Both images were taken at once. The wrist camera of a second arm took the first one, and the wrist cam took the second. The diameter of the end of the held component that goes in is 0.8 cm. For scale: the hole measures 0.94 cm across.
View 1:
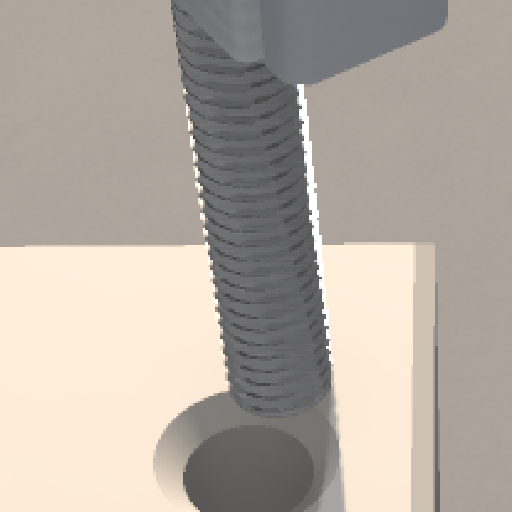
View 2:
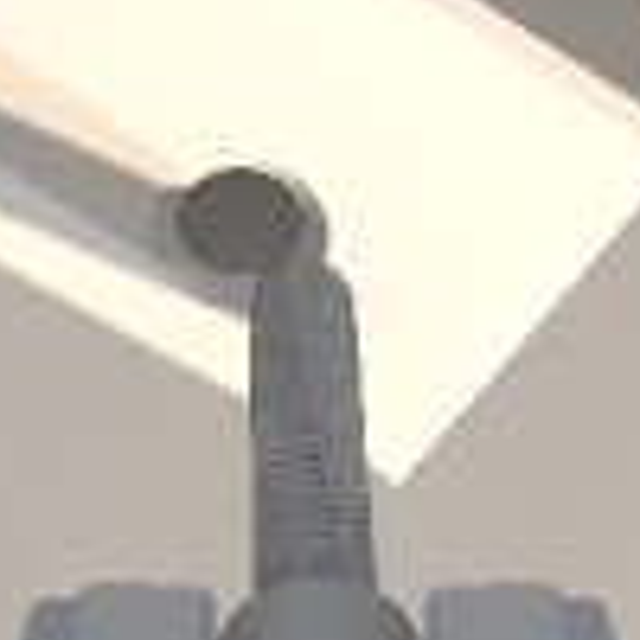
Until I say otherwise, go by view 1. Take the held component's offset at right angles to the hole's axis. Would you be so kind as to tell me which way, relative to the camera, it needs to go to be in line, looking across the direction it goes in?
Toward the camera
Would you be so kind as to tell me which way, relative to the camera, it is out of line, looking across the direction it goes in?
Away from the camera
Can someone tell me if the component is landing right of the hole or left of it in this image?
It's landing right of it.
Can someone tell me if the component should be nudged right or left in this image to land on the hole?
It should be nudged left.
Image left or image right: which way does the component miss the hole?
Image right
